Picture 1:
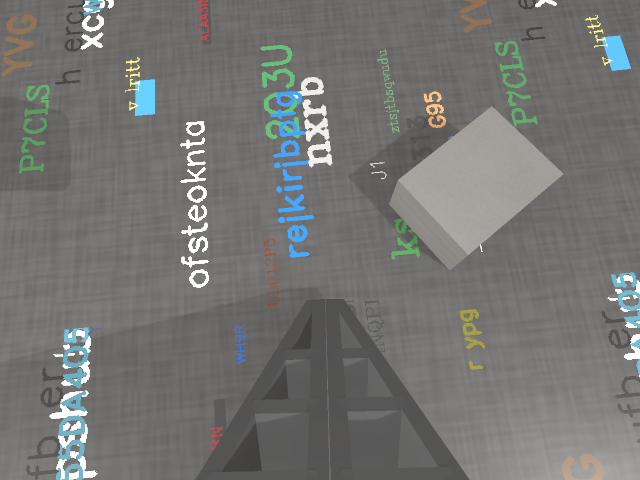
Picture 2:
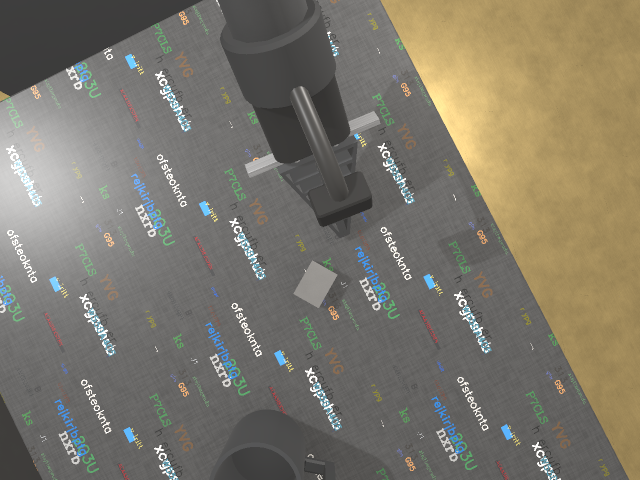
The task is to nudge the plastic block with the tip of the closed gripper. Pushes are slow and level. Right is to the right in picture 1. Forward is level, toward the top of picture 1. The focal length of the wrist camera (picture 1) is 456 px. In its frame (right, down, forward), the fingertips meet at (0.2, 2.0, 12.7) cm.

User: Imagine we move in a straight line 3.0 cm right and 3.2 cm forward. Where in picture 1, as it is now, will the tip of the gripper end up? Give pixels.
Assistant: (425, 202)

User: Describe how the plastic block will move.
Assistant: It slides, and turns clockwise by about 10° (seen from above).
